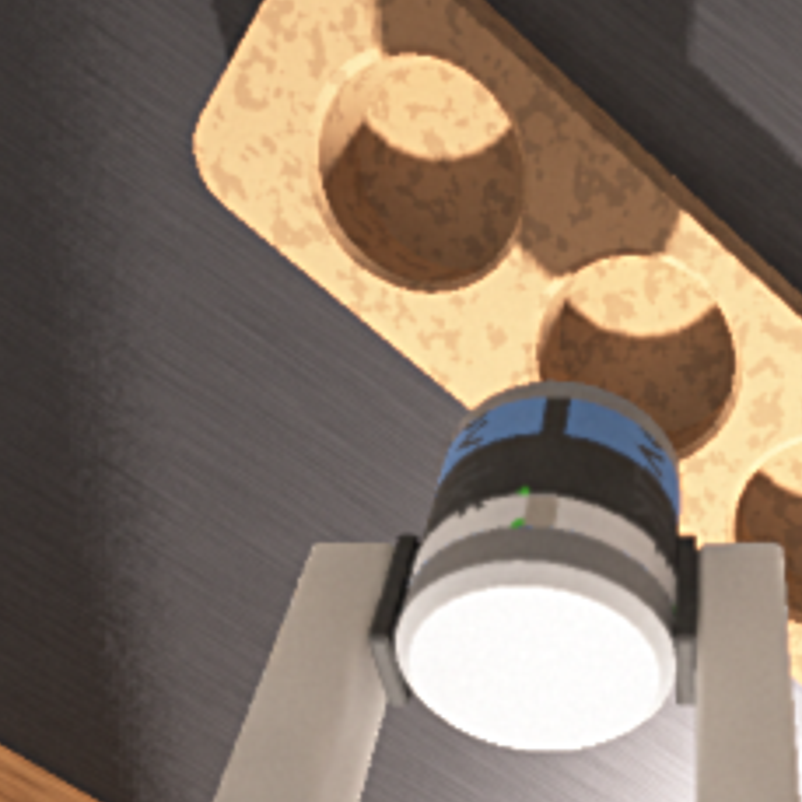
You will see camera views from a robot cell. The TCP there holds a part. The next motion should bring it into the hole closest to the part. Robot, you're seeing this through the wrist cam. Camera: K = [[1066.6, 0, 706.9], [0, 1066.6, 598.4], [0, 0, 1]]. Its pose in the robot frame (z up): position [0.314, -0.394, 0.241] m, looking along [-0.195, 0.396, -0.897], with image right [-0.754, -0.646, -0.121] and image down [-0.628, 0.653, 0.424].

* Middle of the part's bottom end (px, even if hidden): [566, 470]
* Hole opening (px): [633, 363]
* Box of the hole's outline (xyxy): [534, 257, 734, 460]
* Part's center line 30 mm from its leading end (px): [542, 625]
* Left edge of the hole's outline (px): [534, 360]
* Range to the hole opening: 18.1 cm
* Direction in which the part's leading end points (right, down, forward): [0.00, -0.71, 0.71]
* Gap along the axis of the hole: 33.8 mm
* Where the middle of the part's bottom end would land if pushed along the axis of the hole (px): [614, 407]

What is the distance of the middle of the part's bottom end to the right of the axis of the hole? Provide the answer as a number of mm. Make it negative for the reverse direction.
-3.6

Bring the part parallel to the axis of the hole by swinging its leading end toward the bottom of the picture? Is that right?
Yes

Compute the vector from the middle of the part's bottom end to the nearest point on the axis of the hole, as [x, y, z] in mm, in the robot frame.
[2.2, -8.1, 0.0]

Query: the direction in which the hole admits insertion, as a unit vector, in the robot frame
[0.00, 0.00, -1.00]

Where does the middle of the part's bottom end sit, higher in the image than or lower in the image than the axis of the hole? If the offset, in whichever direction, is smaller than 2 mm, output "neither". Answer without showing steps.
Lower

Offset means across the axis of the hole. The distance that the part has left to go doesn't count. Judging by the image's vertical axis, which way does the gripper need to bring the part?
Up

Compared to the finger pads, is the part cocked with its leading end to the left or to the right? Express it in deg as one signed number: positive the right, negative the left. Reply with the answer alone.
0

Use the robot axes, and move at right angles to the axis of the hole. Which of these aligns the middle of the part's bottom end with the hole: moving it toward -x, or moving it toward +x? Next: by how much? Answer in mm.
+x, 2.2 mm

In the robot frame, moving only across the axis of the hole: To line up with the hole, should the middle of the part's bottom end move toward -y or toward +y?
-y
